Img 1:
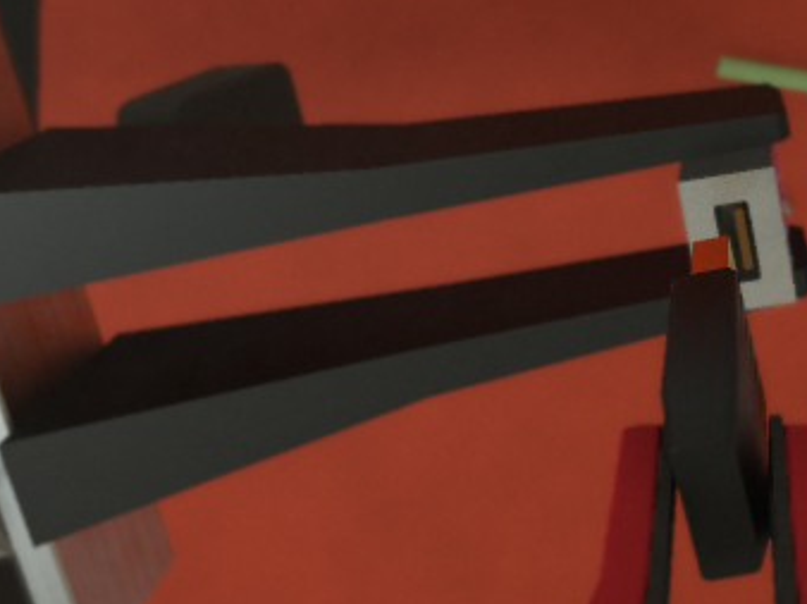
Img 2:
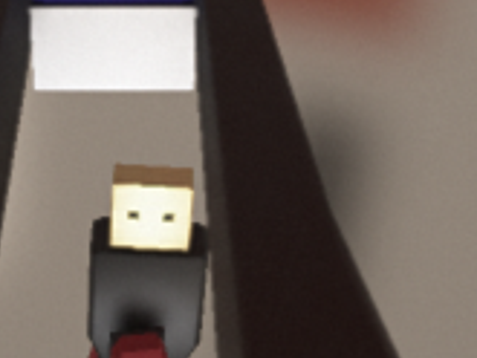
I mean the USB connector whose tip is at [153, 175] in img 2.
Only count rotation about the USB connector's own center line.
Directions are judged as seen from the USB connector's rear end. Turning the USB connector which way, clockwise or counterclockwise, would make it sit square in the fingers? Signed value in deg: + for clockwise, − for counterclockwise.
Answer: 12

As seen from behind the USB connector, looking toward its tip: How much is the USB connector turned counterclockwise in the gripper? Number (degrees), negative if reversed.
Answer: 12

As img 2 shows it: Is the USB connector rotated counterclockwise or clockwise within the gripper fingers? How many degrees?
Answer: Clockwise, 12 degrees
